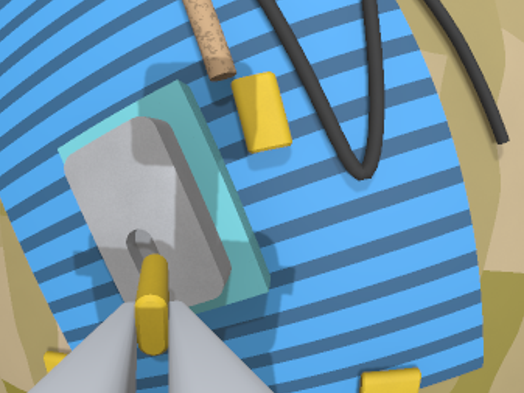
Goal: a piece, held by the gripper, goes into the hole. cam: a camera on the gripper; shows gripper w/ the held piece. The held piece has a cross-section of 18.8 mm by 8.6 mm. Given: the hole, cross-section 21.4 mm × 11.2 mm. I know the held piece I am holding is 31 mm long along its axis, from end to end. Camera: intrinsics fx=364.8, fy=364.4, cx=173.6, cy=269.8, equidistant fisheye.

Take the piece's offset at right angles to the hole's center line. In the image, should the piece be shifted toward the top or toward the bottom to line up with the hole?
Toward the top

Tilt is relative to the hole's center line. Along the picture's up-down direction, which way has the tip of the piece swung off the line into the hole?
Upward

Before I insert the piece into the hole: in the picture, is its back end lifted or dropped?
Dropped

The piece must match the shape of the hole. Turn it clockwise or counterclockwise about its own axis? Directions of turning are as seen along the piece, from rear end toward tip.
counterclockwise

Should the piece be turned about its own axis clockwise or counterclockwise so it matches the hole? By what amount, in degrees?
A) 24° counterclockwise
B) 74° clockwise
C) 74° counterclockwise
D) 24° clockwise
A

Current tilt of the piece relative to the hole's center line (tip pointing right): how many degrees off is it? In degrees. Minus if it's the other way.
-18

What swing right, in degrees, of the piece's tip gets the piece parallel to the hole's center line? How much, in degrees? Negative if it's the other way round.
+18
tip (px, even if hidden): [155, 278]
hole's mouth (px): [145, 256]
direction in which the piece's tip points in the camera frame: [-0.01, -0.39, 0.92]
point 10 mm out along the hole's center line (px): [135, 264]
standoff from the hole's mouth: 13.2 mm
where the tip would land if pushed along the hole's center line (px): [168, 266]
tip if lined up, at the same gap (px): [131, 267]
